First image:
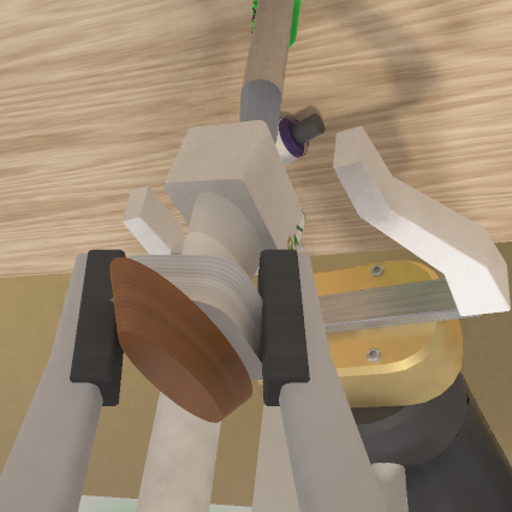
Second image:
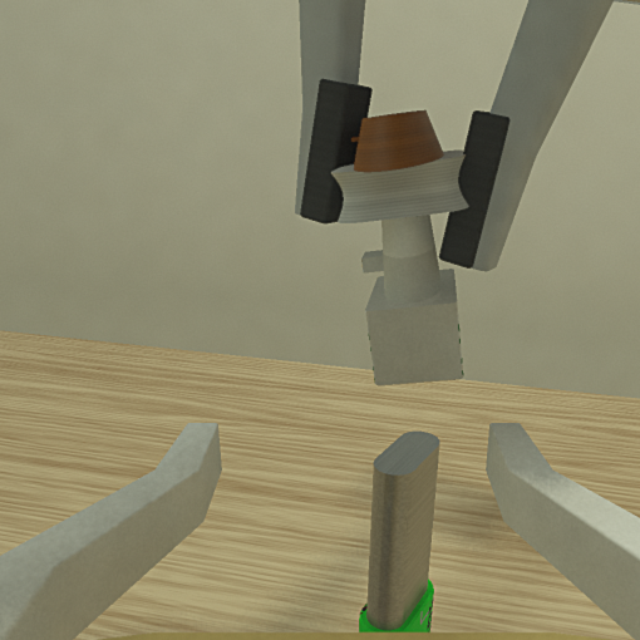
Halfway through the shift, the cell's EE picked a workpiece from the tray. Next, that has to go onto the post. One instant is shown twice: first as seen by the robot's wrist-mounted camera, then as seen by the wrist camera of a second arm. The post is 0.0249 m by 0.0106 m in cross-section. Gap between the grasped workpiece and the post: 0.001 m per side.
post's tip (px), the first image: (259, 118)
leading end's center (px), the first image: (250, 176)
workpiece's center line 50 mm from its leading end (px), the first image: (183, 356)
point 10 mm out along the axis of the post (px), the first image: (255, 144)
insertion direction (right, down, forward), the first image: [0.15, -0.84, 0.52]
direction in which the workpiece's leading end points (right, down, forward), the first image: [0.30, -0.83, 0.46]
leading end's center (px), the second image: (420, 357)
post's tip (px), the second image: (407, 451)
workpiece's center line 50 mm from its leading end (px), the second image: (397, 143)
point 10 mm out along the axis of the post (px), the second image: (410, 416)
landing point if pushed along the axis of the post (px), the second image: (414, 446)
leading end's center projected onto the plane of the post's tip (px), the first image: (261, 108)
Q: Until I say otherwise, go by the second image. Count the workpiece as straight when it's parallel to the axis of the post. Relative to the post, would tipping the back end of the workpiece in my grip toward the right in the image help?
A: Yes
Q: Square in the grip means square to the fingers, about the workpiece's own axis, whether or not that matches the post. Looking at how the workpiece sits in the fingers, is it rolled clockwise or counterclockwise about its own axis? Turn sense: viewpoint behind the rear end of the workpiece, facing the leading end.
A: counterclockwise
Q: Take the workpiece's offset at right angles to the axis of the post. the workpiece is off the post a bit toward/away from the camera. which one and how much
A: away, 3.0 mm
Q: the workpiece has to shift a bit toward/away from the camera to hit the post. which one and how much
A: toward, 3.0 mm
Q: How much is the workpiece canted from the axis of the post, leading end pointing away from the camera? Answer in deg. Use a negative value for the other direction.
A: -1
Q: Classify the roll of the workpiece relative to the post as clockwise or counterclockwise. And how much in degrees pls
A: counterclockwise, 23°
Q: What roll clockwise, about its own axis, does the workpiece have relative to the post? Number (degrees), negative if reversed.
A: -23
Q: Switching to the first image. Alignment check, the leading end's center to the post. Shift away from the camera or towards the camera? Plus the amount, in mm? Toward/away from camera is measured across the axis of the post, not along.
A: away, 3.4 mm
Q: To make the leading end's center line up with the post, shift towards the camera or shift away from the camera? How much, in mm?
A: away, 3.4 mm
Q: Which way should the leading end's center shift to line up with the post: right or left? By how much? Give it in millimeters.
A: 0.0 mm
